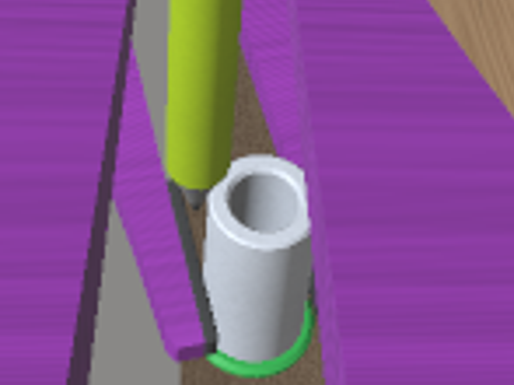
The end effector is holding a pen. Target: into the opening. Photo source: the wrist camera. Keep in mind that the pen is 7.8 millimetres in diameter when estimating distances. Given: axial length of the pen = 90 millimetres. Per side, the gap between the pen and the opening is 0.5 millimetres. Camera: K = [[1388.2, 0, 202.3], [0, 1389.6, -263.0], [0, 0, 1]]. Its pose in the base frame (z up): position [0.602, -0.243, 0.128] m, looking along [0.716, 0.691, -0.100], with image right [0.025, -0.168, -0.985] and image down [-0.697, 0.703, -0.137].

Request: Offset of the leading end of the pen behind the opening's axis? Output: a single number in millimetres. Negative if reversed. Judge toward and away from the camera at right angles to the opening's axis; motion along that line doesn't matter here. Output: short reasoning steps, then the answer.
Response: Leading end at (195, 208), opening at (264, 198)
Gap along the axis ≈ 2.4 mm
Pushed straight in, it lands at (194, 220)
Its miss has a component of 28.6 px toward the viewer
Scale that way ≈ 6.69 px/mm
Offset = 28.6 / 6.69 = 4.3 mm
Answer: -4.3
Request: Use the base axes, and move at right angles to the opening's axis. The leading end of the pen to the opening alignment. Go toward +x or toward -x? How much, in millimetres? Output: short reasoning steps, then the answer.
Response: Move to the right ≈ 8.6 mm, along [-0.07, -0.14, -0.99]
Move away from the viewer ≈ 4.3 mm, along [0.98, 0.15, -0.10]
x: 8.6 × -0.07 + 4.3 × 0.98 = 3.6 mm
Answer: 3.6 mm +x
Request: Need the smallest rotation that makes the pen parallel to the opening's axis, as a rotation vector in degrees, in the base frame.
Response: [1, 1, 4]
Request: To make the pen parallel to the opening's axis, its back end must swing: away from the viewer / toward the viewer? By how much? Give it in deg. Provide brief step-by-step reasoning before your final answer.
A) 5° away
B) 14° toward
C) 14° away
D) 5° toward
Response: If it were straight, the pen would be seen about 37° from end-on
It's seen about 32° from end-on
Its back end leans 37 - 32 = 5° toward the viewer, so its leading end points away from the viewer
Answer: A
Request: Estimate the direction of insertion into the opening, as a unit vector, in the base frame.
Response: [-0.17, 0.98, -0.13]
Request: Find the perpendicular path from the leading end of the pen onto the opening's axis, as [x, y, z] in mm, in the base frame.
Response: [3.6, -0.5, -8.9]
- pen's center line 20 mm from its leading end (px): (200, 110)
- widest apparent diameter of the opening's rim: 70 px
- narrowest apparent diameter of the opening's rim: 58 px
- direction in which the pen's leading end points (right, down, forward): [-0.03, 0.78, 0.63]
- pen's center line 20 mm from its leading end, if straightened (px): (203, 100)
